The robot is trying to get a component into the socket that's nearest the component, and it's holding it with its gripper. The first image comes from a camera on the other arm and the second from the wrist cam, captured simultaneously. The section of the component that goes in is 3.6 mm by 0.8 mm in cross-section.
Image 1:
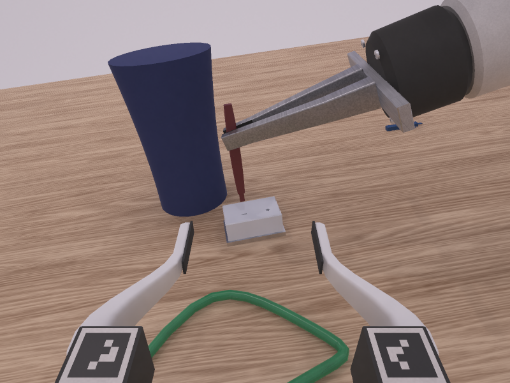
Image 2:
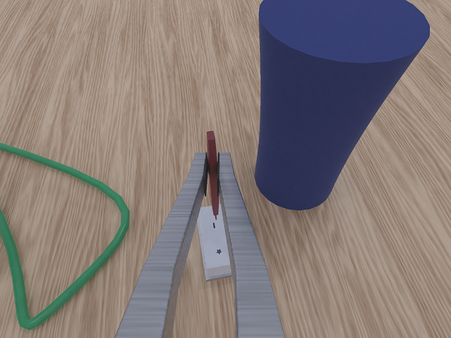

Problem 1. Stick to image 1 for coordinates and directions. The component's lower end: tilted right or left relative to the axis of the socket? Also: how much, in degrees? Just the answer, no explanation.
0°

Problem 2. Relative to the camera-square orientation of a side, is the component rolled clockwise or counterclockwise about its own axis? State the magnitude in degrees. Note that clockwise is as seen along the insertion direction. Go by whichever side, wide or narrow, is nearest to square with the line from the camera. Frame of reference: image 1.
Can't tell exactly from this view: somewhere between 14° clockwise and 73° counterclockwise. A closer look or another angle would help.

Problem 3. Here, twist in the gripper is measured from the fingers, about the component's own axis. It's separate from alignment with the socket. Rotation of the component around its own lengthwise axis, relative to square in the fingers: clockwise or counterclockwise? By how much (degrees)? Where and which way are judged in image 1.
Unclear from this view: probably between 2° clockwise and 46° counterclockwise. A closer look or another angle would help.

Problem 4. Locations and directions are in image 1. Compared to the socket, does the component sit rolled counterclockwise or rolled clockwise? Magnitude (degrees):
Hard to tell from this view: somewhere between 25° clockwise and 22° counterclockwise. I'd look again from closer, or from another side.

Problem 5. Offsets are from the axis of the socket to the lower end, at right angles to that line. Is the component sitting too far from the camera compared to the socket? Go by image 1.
Yes

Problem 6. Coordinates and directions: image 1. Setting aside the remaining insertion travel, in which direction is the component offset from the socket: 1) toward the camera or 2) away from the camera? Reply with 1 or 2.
2

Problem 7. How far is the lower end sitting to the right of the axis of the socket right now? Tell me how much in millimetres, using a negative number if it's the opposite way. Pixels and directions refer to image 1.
0.2

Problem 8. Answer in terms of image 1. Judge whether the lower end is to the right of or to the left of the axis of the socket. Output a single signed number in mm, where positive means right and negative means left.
0.2
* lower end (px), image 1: (242,201)
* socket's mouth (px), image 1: (244,214)
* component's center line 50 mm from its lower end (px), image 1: (233,139)
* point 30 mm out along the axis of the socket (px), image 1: (238,180)
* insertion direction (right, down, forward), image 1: [0.11, 0.84, 0.53]
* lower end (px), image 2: (215,217)
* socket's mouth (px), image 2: (214,225)
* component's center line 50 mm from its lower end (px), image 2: (212,169)
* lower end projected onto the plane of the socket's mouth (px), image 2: (216,225)
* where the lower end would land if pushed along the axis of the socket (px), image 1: (244,213)
